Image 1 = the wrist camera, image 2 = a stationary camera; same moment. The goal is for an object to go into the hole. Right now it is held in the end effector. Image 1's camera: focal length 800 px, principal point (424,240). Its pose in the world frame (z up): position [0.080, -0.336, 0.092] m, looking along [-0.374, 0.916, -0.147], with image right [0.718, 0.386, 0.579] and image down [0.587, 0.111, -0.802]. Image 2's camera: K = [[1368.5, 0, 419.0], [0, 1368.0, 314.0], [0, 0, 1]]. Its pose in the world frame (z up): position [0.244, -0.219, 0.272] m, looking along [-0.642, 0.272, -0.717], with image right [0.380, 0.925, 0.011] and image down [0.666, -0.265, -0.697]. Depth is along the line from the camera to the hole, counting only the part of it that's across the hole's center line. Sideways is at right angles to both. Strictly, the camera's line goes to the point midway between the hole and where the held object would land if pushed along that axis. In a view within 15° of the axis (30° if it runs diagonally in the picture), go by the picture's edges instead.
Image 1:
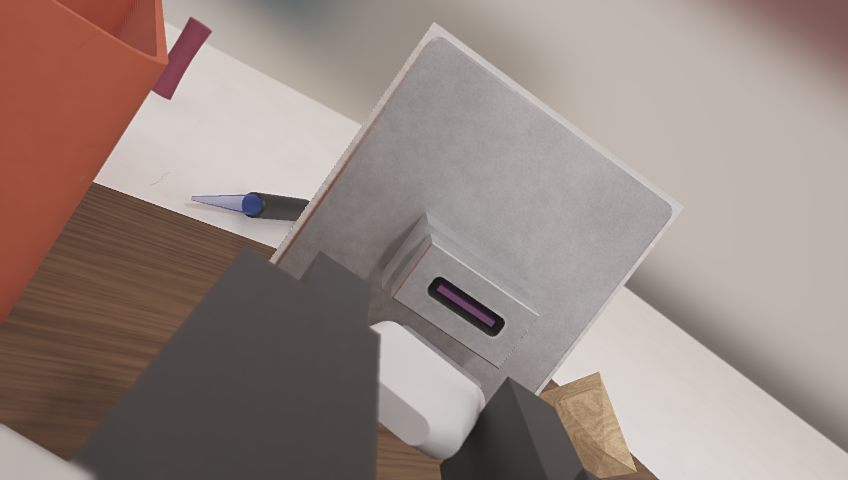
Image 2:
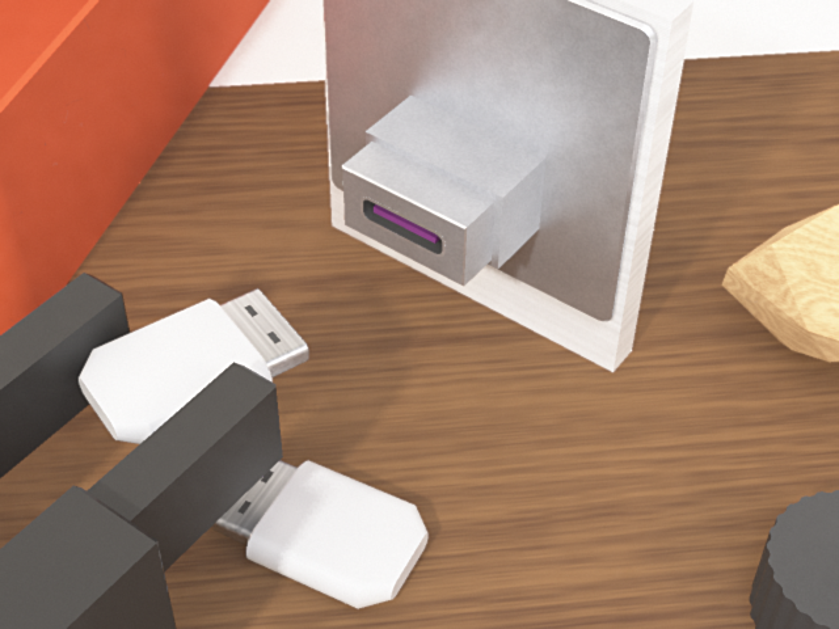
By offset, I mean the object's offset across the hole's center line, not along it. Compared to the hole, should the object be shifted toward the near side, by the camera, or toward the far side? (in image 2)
Toward the near side, 10.5 mm.
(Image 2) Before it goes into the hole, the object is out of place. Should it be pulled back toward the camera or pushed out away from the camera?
Pulled back
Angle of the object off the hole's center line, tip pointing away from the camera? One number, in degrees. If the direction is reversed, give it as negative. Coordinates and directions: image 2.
-10
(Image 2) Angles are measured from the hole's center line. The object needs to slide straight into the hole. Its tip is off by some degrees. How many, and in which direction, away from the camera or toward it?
10 degrees, toward the camera.
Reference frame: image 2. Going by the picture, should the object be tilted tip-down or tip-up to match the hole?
tip-up
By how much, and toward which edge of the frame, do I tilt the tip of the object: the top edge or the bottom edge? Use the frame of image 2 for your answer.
16° toward the top edge
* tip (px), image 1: (436,363)
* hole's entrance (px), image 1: (466,306)
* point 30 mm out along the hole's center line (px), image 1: (478,343)
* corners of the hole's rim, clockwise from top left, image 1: (437,273), (507,321), (494,339), (424,292)
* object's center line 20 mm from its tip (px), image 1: (417,378)
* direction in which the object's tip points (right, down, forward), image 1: [0.21, 0.00, 0.98]
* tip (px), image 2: (282,324)
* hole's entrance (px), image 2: (402,226)
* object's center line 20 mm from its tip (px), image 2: (206,358)
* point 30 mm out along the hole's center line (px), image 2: (322,297)
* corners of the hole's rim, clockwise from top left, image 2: (362,197), (442,237), (442,257), (363,216)
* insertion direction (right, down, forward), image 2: [0.59, -0.57, 0.57]
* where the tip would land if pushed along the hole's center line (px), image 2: (379,238)
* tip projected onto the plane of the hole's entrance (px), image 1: (428,315)
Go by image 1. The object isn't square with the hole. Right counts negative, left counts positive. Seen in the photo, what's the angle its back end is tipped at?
11°
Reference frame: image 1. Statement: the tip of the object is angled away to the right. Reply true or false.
true
